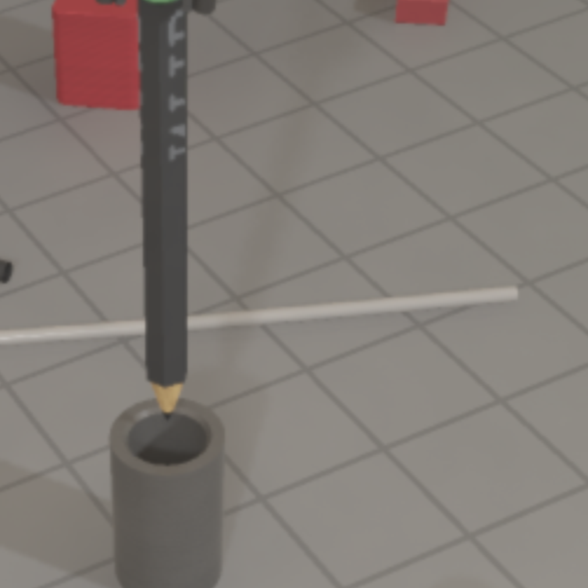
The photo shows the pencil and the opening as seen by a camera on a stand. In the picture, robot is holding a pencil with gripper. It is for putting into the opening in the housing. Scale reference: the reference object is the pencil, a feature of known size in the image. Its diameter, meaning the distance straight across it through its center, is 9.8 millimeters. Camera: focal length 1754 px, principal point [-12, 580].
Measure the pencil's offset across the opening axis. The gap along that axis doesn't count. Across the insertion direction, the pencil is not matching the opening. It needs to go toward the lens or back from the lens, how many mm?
Toward the lens, 1.2 mm.
